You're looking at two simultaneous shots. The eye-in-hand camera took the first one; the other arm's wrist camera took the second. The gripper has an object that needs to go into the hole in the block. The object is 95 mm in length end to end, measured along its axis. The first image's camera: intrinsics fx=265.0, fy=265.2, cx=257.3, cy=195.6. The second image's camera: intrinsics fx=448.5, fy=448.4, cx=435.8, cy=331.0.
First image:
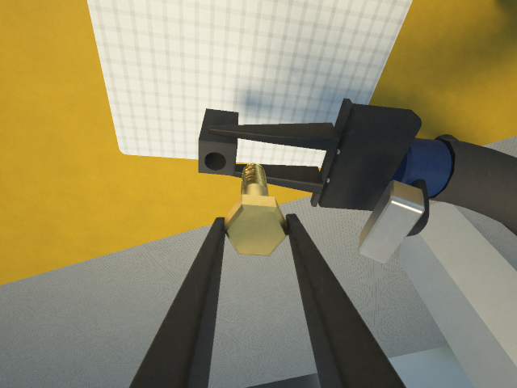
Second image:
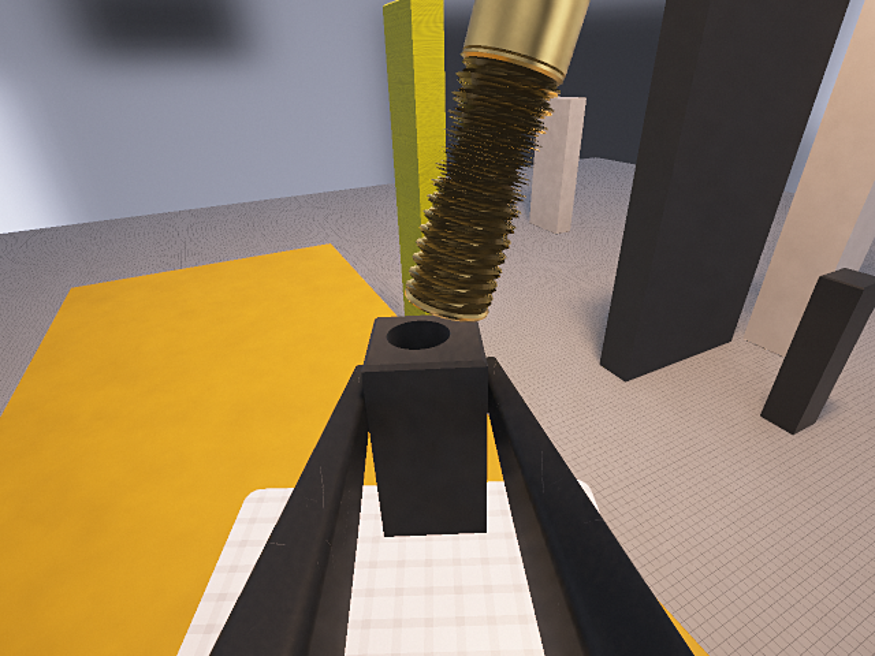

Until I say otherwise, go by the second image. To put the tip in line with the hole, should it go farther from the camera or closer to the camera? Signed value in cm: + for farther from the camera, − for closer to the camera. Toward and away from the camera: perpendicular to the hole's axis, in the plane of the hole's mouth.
+3.44
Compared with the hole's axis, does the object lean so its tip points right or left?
left
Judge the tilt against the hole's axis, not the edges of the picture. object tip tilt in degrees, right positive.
-17
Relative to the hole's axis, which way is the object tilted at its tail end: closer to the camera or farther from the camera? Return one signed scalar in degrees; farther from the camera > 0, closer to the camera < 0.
+3
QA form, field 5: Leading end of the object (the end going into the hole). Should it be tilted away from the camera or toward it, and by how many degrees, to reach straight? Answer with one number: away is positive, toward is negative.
3°
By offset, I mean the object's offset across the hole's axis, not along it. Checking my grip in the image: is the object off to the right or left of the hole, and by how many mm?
Right, 7.6 mm
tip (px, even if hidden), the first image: [253, 173]
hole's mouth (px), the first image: [215, 161]
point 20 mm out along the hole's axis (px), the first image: [213, 174]
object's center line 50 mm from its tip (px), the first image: [254, 197]
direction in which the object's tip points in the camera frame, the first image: [-0.03, -0.41, 0.91]
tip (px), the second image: [445, 304]
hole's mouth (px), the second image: [418, 334]
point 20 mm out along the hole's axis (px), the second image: [414, 274]
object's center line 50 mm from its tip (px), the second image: [516, 53]
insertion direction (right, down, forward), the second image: [0.04, 0.89, 0.45]
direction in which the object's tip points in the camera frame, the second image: [-0.25, 0.89, 0.38]
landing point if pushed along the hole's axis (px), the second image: [449, 395]
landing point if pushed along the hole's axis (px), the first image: [252, 157]
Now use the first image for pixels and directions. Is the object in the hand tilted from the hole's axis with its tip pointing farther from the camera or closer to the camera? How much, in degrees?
farther, 17 deg
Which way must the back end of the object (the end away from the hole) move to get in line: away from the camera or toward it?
Away from the camera
